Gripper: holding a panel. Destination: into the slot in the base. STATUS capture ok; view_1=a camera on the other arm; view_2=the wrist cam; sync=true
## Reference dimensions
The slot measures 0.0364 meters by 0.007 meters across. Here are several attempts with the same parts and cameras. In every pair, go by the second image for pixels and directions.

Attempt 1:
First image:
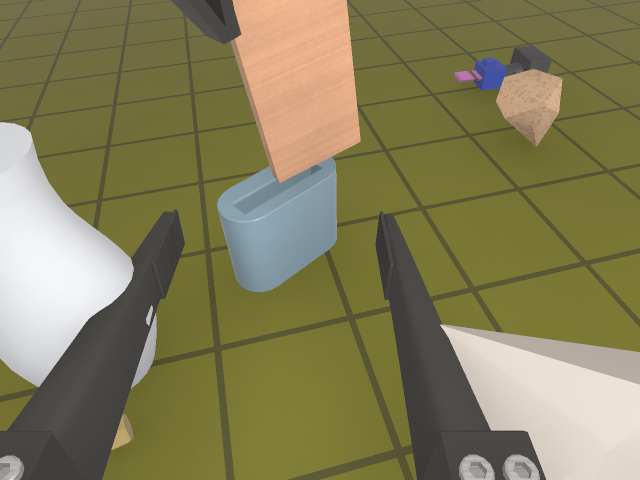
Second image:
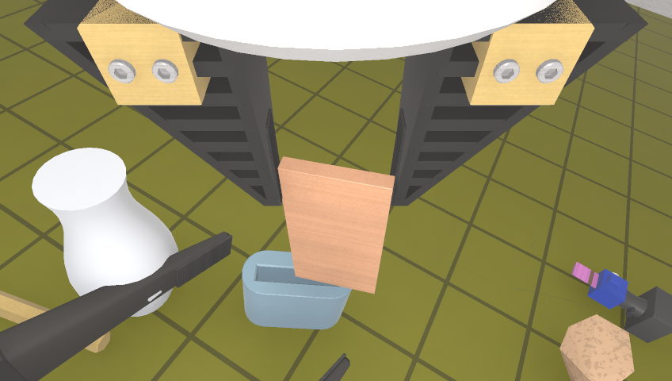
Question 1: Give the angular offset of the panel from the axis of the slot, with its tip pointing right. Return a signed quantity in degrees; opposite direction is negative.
9

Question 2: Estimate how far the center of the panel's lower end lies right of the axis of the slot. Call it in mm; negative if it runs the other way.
16

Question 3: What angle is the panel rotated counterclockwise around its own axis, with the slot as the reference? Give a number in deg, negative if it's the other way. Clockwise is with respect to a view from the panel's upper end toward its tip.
-14

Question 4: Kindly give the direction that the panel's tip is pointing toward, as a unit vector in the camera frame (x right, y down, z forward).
[0.00, 0.63, 0.78]

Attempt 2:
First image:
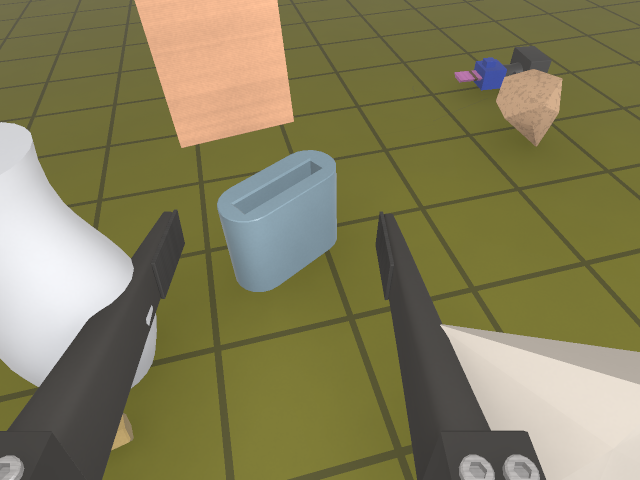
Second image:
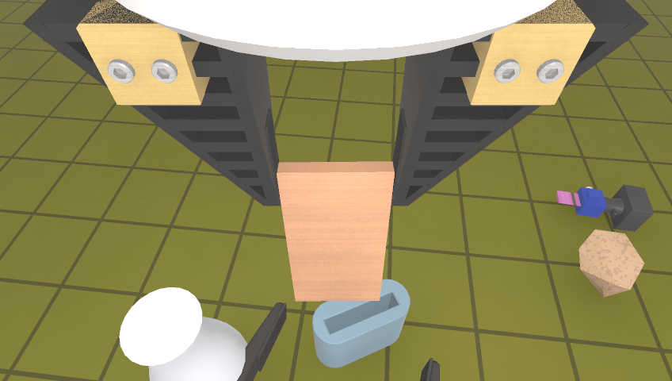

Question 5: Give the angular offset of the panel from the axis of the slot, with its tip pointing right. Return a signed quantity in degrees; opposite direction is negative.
1

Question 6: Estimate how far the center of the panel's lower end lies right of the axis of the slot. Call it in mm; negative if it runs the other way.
-11

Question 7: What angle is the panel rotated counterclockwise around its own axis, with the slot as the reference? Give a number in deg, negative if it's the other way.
-23

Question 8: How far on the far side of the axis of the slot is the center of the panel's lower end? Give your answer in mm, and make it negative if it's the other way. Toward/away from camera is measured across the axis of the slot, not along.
-5

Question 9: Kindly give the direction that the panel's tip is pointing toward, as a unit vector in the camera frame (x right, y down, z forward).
[0.01, 0.73, 0.68]

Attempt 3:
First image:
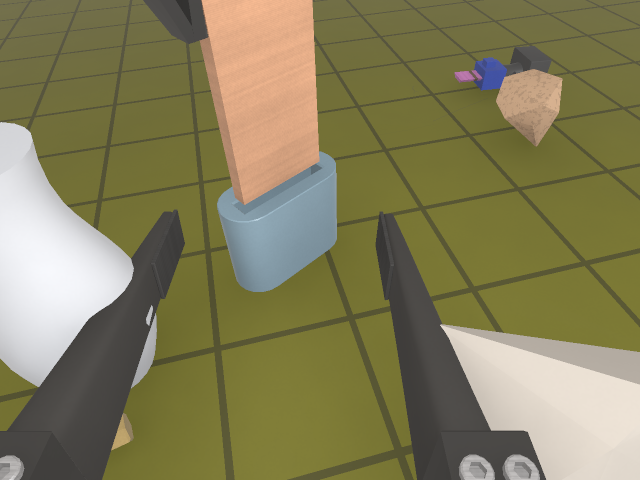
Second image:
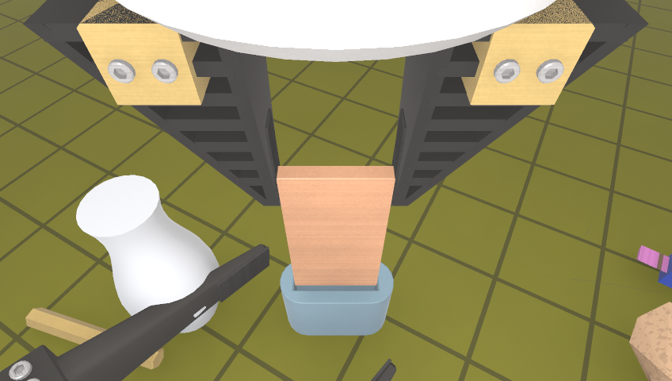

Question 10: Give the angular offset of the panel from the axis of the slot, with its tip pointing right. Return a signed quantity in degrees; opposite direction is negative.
0

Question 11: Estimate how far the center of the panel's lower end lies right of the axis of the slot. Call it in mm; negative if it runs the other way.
0

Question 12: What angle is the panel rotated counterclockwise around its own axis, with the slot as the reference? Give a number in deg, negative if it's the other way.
0

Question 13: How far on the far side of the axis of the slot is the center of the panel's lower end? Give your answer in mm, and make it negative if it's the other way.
0

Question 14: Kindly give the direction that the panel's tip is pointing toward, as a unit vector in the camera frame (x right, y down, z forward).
[0.00, 0.63, 0.78]

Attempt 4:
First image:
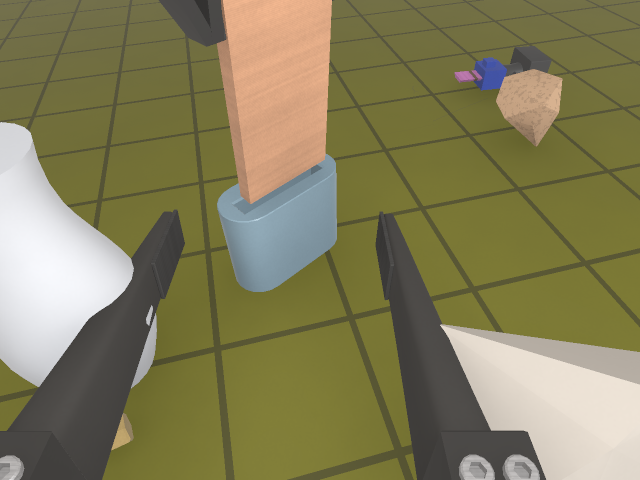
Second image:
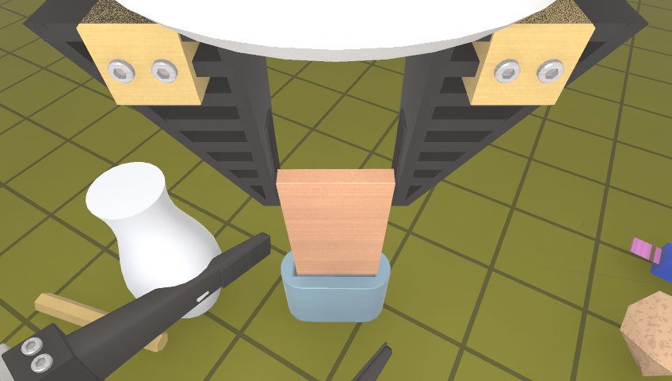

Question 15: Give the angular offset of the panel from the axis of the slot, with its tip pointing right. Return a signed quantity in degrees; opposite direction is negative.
1

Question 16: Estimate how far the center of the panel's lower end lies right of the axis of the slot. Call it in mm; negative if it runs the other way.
1

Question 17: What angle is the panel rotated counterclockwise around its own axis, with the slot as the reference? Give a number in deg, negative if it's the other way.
0

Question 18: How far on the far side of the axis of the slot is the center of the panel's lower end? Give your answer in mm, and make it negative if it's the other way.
-2

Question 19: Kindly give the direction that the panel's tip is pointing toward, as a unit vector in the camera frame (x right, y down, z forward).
[0.01, 0.55, 0.83]
